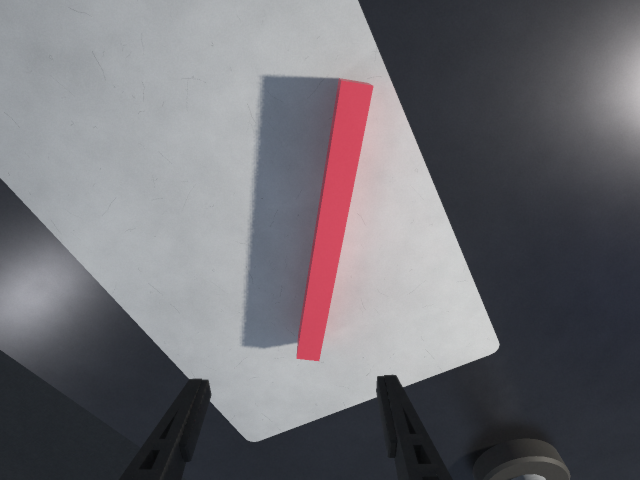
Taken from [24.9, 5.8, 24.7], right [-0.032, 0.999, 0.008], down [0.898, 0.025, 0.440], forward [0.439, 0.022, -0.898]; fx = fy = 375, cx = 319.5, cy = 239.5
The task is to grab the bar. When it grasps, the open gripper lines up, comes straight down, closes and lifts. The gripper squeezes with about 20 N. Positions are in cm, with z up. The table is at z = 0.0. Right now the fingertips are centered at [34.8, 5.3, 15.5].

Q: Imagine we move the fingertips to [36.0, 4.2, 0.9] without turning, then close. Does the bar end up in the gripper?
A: No.

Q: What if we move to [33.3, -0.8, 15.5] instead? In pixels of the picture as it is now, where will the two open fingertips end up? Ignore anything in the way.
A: [9, 347] and [186, 343]

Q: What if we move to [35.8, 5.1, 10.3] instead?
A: [236, 315] and [354, 313]

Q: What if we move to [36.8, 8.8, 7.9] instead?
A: [313, 303] and [416, 301]

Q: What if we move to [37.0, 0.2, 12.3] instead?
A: [115, 362] and [243, 359]
